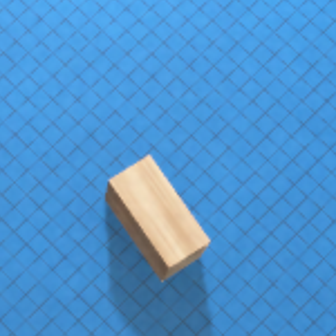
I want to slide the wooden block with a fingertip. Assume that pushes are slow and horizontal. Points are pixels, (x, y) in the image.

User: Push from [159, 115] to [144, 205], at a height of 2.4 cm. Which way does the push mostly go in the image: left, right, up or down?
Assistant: down

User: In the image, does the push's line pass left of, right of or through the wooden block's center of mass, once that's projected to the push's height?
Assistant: Left of it

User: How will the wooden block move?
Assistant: It slides, and turns counterclockwise by about 20° (seen from above).
